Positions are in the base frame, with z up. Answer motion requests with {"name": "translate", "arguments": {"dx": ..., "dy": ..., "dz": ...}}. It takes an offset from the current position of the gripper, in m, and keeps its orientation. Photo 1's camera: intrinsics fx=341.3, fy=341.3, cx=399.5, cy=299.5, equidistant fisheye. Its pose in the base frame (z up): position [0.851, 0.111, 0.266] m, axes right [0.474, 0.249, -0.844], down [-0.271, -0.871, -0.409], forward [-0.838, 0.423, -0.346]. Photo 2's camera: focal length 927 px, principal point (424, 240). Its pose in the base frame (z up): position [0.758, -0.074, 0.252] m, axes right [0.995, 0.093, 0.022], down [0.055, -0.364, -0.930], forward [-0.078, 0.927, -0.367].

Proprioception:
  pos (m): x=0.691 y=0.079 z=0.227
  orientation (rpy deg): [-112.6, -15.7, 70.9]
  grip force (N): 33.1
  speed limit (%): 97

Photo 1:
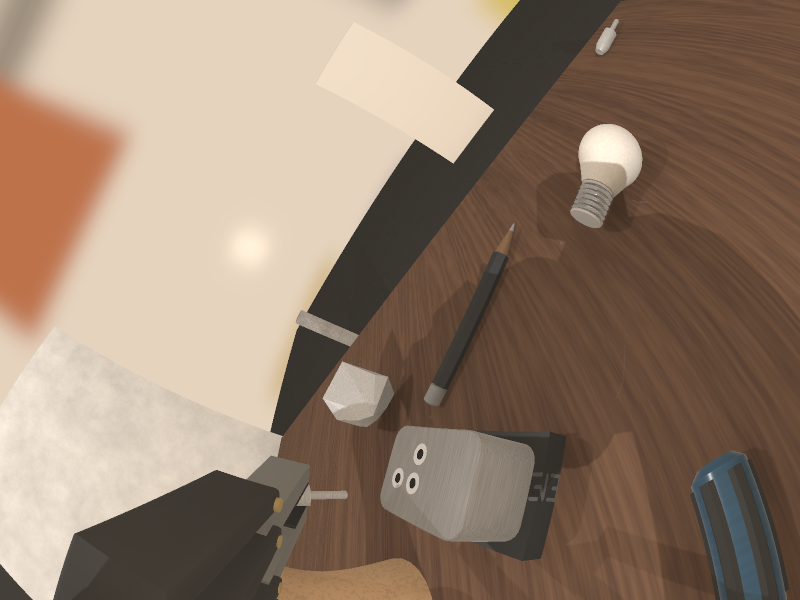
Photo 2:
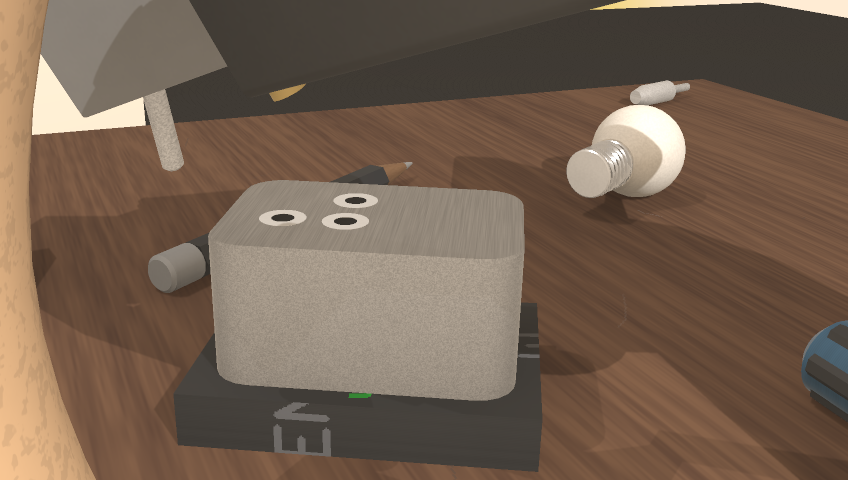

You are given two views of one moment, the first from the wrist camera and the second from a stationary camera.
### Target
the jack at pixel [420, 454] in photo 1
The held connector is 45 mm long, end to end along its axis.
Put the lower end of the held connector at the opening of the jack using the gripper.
{"name": "translate", "arguments": {"dx": 0.029, "dy": 0.028, "dz": -0.014}}
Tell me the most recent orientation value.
[-112.6, -15.7, 70.9]
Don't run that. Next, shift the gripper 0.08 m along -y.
{"name": "translate", "arguments": {"dx": 0.000, "dy": -0.080, "dz": 0.000}}
